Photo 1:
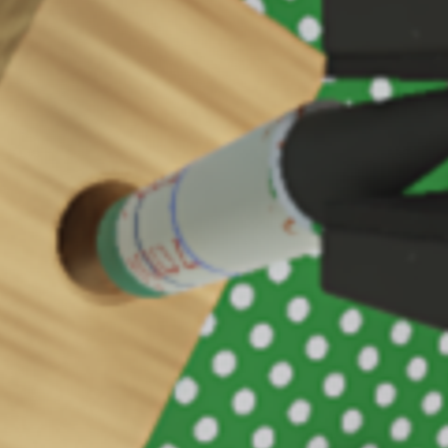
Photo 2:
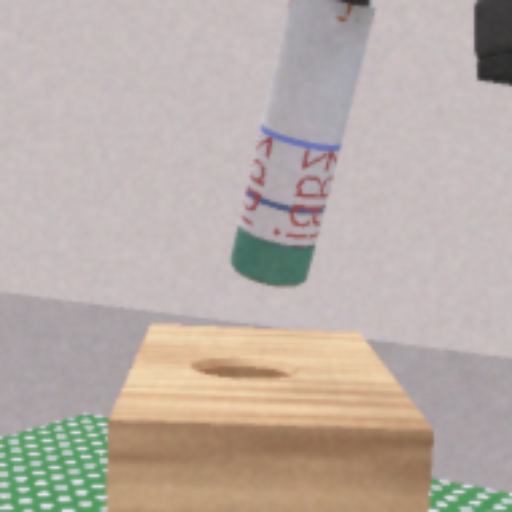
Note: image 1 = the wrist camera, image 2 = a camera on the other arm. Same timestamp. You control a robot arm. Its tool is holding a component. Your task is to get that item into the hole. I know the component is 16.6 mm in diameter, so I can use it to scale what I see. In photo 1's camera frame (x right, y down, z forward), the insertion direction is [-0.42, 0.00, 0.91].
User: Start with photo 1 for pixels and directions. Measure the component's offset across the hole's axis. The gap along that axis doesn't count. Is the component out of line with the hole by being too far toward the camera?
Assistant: Yes
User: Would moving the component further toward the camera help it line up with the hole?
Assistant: No
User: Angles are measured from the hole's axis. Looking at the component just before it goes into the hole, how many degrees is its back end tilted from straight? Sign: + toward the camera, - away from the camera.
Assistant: +7°
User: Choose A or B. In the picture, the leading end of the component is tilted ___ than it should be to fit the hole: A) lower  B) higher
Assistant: A
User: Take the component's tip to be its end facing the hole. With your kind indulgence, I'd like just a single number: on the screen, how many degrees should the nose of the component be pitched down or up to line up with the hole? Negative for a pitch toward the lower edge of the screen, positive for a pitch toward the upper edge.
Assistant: +14°
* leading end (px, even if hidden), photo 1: (145, 246)
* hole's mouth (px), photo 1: (113, 238)
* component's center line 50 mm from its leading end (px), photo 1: (302, 182)
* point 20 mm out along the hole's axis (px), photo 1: (166, 253)
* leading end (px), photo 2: (267, 273)
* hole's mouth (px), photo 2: (245, 367)
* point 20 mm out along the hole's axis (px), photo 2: (249, 273)
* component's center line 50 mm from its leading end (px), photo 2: (325, 36)
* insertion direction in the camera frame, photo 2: [-0.05, 0.99, 0.12]
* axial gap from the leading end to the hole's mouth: 20.0 mm
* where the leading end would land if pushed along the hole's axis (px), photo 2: (263, 368)
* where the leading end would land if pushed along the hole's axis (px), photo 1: (94, 232)
